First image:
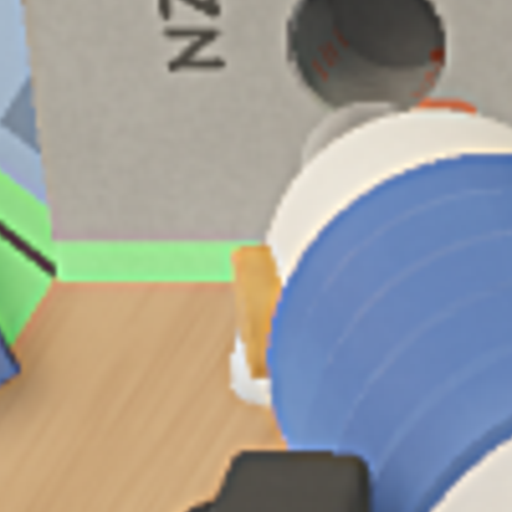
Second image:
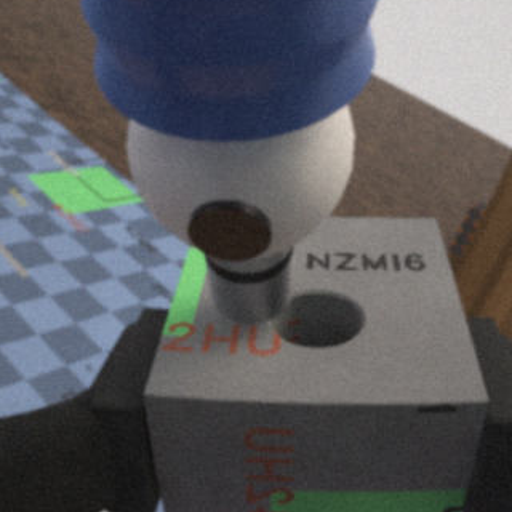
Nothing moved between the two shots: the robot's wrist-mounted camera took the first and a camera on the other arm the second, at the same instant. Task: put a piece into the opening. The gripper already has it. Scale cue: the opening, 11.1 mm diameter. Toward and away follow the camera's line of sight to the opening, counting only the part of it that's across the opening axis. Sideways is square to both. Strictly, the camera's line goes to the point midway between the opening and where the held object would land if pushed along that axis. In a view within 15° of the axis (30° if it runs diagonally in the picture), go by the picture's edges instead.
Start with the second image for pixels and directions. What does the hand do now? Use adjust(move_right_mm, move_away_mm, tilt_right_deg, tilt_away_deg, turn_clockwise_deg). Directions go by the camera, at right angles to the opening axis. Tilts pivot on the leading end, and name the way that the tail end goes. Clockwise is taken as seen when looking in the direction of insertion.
adjust(7.7, -0.4, 1, 21, 0)
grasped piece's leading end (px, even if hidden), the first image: [367, 166]
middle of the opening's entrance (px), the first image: [367, 46]
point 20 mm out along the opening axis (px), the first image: [307, 137]
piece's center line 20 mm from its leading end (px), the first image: [423, 263]
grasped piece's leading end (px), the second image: [251, 291]
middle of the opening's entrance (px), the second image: [316, 317]
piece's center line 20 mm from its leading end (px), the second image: [242, 172]
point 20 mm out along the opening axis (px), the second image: [321, 165]
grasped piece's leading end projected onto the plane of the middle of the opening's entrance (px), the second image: [252, 314]
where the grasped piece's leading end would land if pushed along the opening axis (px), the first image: [376, 150]
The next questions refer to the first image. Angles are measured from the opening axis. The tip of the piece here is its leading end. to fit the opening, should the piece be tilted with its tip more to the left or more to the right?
right
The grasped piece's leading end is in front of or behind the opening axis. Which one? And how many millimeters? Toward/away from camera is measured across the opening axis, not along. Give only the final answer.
6 mm behind
